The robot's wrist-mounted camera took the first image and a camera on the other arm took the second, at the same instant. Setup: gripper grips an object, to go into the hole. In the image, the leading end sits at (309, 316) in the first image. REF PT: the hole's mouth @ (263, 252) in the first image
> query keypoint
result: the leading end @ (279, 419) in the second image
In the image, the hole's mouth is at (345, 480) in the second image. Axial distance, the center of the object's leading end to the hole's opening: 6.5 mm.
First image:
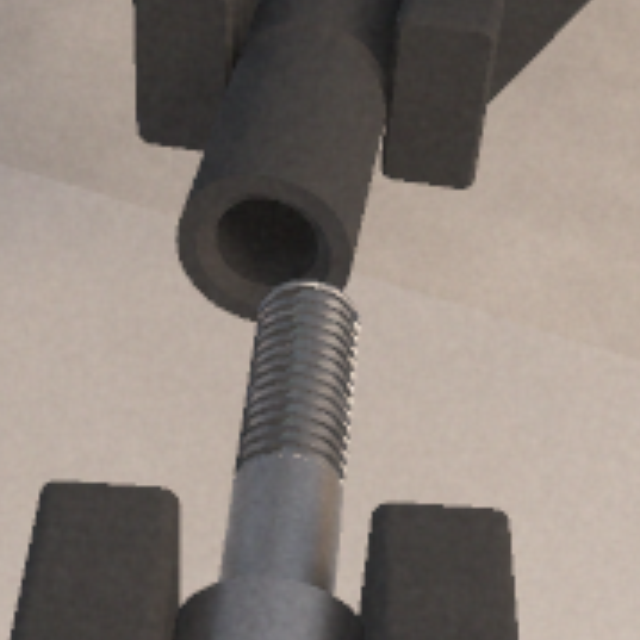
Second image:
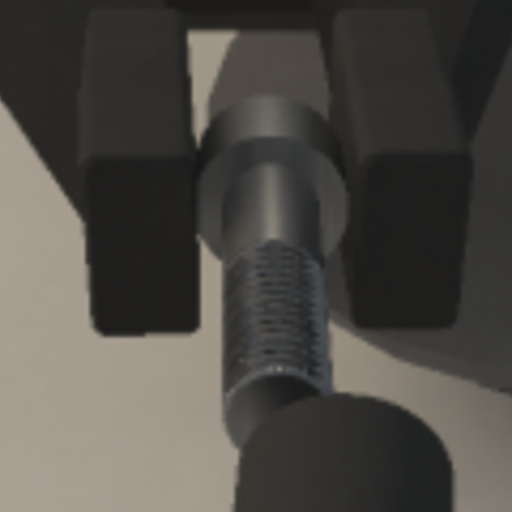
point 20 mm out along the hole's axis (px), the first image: (214, 421)
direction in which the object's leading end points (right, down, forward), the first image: [0.08, -0.80, 0.60]
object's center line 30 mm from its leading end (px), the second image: (271, 207)
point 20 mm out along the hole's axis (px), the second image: (353, 300)
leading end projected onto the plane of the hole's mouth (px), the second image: (273, 482)
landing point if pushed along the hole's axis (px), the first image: (321, 265)
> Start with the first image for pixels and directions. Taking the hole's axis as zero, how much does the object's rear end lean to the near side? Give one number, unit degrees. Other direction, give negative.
-4
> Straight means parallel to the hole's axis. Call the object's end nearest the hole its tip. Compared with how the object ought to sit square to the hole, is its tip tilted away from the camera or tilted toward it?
Toward it
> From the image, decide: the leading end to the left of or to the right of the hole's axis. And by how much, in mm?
right, 4.7 mm
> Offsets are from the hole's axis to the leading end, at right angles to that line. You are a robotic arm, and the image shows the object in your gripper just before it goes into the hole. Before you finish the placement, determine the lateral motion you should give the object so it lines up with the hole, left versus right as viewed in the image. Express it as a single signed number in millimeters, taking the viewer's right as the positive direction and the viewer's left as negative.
-4.7 mm
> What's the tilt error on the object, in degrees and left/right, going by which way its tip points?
5° left
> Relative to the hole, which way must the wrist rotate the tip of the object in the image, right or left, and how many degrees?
Right, 5 degrees
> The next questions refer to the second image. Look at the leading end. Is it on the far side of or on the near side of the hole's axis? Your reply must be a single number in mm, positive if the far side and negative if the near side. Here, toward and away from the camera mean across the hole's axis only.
0.6
